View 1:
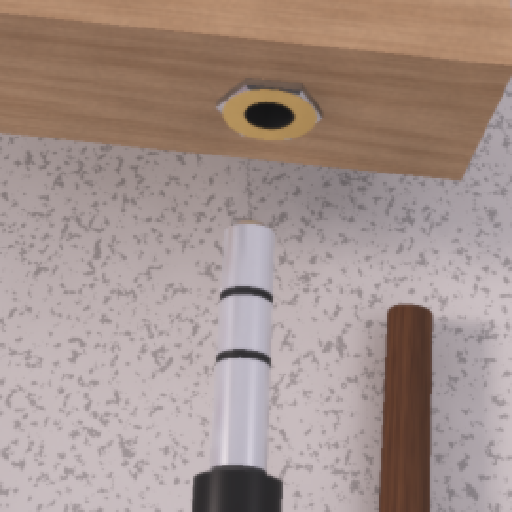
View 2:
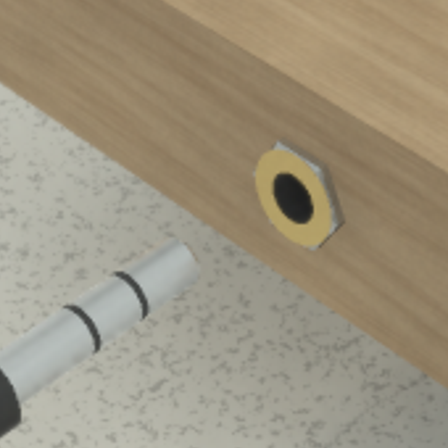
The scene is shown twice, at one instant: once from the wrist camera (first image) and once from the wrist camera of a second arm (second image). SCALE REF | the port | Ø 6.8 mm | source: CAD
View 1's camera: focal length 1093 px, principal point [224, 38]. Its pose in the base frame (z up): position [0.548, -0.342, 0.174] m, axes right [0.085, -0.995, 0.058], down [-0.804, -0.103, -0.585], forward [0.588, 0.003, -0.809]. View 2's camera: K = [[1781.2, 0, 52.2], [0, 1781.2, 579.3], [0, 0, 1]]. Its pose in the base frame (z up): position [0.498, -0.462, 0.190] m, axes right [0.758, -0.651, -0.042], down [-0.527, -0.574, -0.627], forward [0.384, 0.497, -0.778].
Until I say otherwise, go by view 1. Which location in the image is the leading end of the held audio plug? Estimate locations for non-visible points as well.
[249, 227]
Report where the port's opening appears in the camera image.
[269, 115]
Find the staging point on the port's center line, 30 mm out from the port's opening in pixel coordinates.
[253, 333]
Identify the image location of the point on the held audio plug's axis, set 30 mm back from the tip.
[237, 481]
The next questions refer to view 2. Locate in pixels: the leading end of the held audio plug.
[184, 257]
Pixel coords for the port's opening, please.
[292, 198]
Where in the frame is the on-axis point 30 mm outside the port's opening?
[106, 316]
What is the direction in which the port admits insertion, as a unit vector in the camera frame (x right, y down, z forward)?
[0.76, -0.53, 0.38]
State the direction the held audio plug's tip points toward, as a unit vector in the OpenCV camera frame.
[0.74, -0.56, 0.38]
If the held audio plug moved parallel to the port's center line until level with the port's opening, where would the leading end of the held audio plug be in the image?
[284, 194]
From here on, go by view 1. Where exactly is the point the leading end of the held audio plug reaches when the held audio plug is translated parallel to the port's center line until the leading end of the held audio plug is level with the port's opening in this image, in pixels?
[258, 115]
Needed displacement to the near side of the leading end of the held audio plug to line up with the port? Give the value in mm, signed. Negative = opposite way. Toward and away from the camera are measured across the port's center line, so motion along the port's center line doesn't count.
0.2
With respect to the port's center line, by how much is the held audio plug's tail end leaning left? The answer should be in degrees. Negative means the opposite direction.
-2
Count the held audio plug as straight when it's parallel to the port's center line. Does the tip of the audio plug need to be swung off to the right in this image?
Yes.
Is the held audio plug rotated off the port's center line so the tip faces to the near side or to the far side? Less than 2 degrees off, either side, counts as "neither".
neither
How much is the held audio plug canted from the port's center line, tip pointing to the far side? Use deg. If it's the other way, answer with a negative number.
-1
